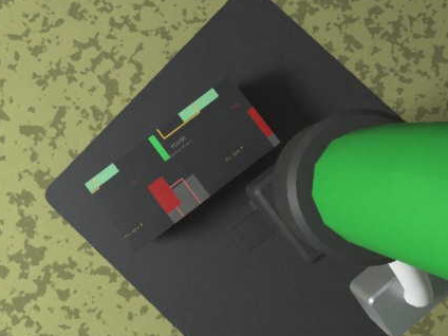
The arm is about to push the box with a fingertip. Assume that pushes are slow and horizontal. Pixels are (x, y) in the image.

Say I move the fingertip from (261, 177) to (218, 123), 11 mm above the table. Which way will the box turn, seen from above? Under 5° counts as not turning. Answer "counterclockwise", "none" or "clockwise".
counterclockwise
